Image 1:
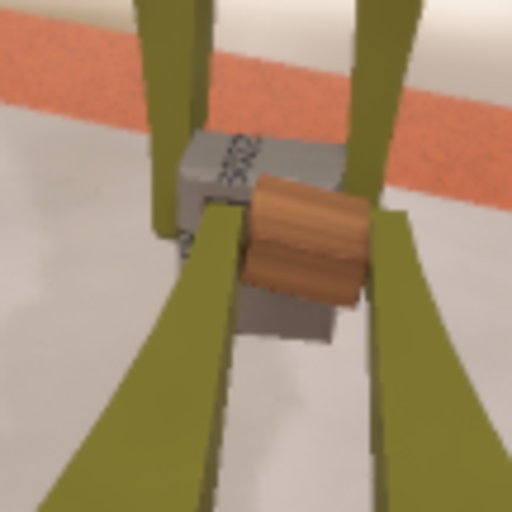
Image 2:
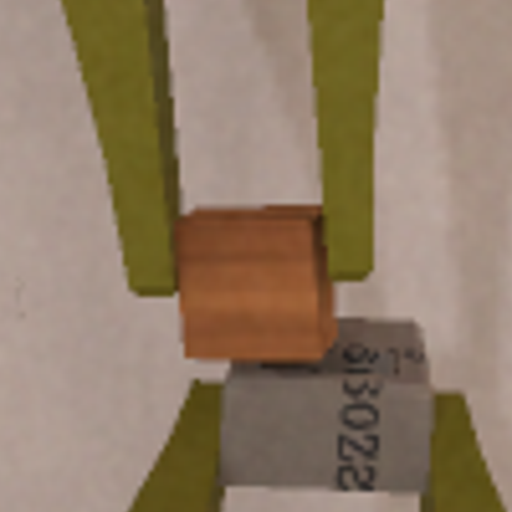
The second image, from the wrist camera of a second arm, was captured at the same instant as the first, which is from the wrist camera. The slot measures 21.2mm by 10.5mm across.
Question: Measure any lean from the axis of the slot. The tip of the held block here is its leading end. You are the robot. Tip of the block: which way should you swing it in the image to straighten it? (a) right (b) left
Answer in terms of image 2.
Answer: b

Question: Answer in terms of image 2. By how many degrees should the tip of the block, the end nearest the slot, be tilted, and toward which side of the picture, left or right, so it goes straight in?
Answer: 8° to the left

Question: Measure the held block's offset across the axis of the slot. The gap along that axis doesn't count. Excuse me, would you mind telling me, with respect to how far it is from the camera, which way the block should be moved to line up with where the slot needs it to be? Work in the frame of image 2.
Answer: Farther from the camera

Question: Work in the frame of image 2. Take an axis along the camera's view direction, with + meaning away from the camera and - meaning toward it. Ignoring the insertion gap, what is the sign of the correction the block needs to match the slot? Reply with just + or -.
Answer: +

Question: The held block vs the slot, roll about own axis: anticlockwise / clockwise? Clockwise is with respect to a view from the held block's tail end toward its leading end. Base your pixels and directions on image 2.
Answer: Clockwise

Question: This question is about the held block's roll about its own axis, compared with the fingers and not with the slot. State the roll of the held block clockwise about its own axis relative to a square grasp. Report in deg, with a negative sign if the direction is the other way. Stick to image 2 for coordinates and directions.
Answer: 14
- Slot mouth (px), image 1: [258, 227]
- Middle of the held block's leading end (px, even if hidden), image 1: [307, 208]
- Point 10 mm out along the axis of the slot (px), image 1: [247, 257]
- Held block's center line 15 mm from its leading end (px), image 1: [305, 255]
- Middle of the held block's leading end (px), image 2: [262, 349]
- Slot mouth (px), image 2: [327, 361]
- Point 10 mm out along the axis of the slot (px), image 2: [330, 296]
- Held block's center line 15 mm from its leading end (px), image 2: [253, 248]
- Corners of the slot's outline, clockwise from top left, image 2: [259, 346], [396, 353], [398, 375], [254, 369]
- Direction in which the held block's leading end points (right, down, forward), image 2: [0.07, 0.99, 0.14]
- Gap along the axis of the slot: 3.6 mm
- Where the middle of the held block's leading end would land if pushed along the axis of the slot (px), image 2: [261, 373]
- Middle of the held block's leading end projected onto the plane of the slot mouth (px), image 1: [310, 198]
